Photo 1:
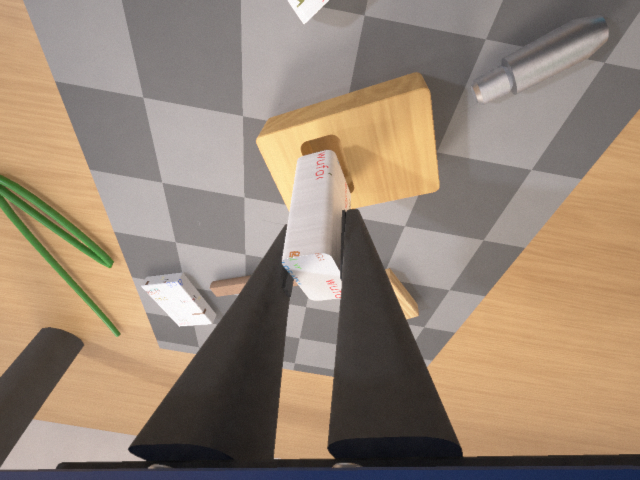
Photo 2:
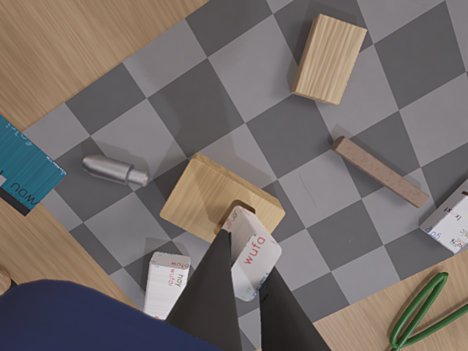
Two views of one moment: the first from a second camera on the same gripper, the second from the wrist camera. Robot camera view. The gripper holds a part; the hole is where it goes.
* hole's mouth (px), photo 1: (328, 169)
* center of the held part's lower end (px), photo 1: (325, 180)
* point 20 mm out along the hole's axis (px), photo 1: (324, 192)
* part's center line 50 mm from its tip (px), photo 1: (319, 272)
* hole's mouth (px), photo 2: (234, 221)
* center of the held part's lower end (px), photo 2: (235, 229)
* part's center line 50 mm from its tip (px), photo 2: (250, 265)
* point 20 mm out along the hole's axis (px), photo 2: (235, 236)
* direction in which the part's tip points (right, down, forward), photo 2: [-0.14, -0.13, 0.98]
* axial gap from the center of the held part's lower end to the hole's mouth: 10.0 mm
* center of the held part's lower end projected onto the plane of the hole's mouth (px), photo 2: (234, 222)
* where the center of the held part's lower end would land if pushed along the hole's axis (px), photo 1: (327, 169)
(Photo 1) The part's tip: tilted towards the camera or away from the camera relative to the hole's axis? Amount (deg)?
towards, 10 degrees
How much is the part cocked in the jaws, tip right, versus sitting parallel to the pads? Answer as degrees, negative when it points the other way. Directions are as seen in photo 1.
3
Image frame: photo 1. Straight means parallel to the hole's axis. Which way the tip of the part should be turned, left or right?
It should be turned to the right.
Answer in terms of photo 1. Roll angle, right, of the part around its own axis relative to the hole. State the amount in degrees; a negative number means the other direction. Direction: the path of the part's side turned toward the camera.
0
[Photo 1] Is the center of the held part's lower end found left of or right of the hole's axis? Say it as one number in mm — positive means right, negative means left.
-0.6
